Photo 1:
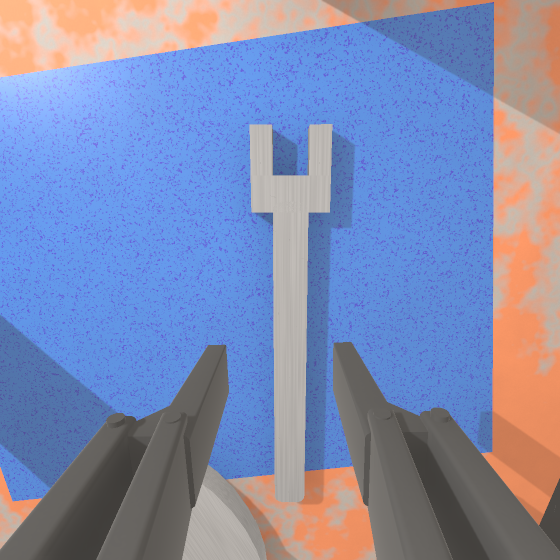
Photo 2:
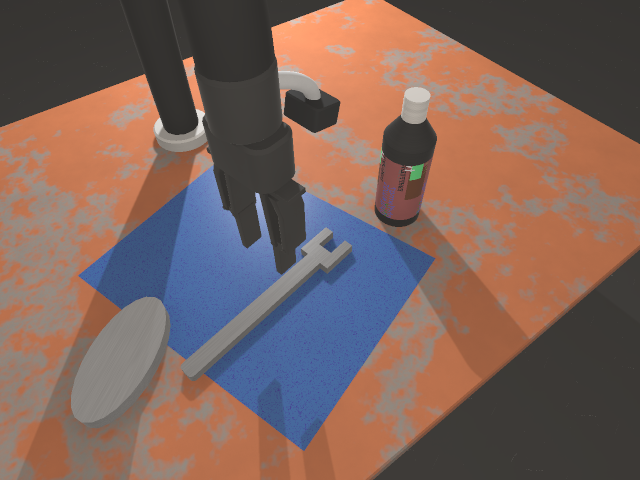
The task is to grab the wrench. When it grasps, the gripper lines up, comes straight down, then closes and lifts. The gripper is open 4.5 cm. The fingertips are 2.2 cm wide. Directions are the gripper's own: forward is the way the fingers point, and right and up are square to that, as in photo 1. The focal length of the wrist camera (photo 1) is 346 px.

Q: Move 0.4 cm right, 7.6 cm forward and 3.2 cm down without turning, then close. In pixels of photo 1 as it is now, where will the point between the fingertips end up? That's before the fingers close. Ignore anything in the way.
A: (289, 358)

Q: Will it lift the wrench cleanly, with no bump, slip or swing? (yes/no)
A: yes

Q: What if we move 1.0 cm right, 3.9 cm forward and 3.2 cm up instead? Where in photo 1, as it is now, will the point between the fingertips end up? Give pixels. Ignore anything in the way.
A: (298, 274)
